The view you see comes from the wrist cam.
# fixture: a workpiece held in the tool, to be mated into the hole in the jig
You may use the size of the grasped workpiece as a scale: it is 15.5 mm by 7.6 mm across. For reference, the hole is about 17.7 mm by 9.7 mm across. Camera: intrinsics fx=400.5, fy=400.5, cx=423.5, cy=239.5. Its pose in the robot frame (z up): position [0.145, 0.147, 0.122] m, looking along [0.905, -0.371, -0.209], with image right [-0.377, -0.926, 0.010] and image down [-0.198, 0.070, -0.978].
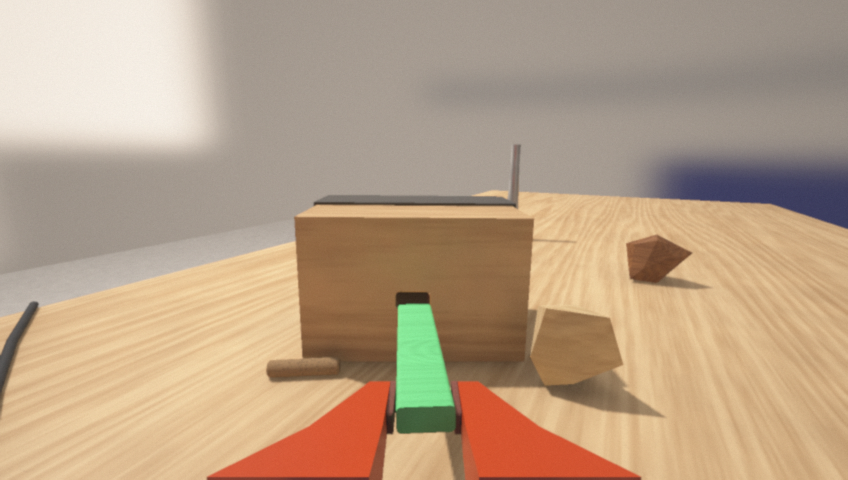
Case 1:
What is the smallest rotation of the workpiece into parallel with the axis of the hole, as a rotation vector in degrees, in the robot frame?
[-1, -3, -2]
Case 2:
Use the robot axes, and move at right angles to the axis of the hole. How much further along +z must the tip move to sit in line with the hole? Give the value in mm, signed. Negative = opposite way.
-1
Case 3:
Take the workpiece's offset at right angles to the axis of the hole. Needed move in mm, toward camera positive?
-1 mm
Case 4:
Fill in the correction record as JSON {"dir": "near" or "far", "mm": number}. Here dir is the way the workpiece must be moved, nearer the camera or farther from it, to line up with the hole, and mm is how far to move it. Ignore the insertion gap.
{"dir": "far", "mm": 1}
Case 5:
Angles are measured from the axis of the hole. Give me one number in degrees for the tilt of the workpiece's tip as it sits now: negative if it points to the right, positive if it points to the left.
+2.2°
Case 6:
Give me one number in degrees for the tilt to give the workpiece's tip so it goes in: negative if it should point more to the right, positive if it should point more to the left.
-2.2°
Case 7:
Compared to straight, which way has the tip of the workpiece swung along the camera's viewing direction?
Away from the camera
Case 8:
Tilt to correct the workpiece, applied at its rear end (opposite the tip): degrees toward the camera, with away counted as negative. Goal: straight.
-3.7°
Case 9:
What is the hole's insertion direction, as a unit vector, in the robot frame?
[0.93, -0.36, 0.00]
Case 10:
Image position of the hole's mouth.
(412, 301)
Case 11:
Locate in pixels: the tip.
(414, 312)
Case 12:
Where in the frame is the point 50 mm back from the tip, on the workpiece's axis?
(419, 358)
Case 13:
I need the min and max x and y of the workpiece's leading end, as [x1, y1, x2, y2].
[398, 304, 430, 320]
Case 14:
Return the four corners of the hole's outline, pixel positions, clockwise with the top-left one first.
(395, 292), (429, 292), (429, 309), (395, 309)
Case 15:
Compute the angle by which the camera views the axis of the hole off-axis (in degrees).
20.8°
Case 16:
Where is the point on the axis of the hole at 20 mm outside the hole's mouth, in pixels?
(412, 316)
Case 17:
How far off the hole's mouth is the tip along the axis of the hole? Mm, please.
17 mm
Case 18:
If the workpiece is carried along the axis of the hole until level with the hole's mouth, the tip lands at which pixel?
(414, 299)
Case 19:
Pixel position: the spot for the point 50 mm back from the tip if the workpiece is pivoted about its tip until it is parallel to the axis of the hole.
(413, 367)
